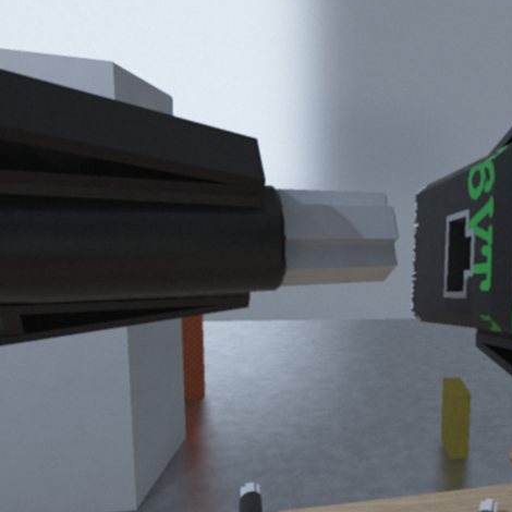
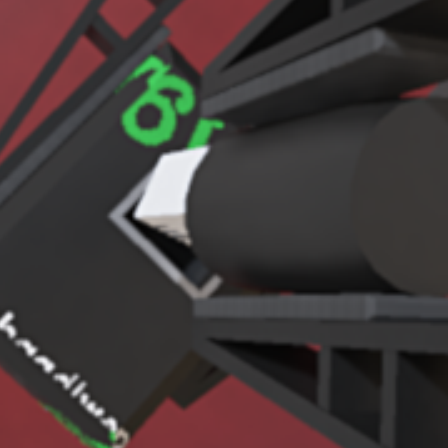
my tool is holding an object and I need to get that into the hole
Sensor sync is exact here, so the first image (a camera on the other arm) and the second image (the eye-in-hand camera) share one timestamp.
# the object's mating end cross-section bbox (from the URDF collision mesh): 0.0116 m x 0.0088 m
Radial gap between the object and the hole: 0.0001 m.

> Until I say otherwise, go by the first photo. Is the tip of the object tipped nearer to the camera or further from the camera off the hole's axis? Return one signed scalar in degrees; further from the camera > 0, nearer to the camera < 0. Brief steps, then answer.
If it were straight, the object would be seen about 74° from end-on
It's seen about 72° from end-on
Its back end leans 74 - 72 = 2° nearer to the camera, so its tip points further from the camera
Answer: 2
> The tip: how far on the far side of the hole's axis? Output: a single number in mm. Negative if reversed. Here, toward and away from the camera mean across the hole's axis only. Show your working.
The first photo: tip at [385, 237], hole at [456, 255]
The second photo: tip at [198, 212], hole at [182, 231]
Let g be the gap along the axis, d the offset away from the first photo's camera, and s the offset downward in the first photo
s ≈ -1.7 mm
In the first photo it looks 10.7 mm out along the axis: 0.92 g + 0.4 d = 10.7
In the second photo it looks 2.0 mm out along the axis: 0.26 g - 0.87 d + 0.42 s = 2.0
Solving: g = 11.5 mm, d = 0.3 mm
Answer: 0.3
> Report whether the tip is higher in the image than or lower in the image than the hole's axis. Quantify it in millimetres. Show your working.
Tip at [385, 237], hole at [456, 255]
Gap along the axis ≈ 11.6 mm
Pushed straight in, it lands at [456, 244]
Its miss has a component of 10.8 px toward the top of the picture
Scale that way ≈ 6.17 px/mm
Offset = 10.8 / 6.17 = 1.8 mm
Answer: higher, 1.8 mm
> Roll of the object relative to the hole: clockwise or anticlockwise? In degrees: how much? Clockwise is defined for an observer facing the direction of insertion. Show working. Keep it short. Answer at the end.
Across its tip, its midline runs from [380, 203] to [391, 273]
Matched to the hole, that would run from [383, 199] to [388, 276]
So it's rolled about 18° anticlockwise
Answer: anticlockwise, 18°
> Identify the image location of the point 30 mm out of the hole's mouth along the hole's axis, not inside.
[248, 238]
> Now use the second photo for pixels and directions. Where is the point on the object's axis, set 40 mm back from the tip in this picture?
[396, 199]
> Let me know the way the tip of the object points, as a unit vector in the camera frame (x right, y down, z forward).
[-0.43, -0.02, 0.90]
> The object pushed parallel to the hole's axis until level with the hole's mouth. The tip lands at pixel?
[170, 221]
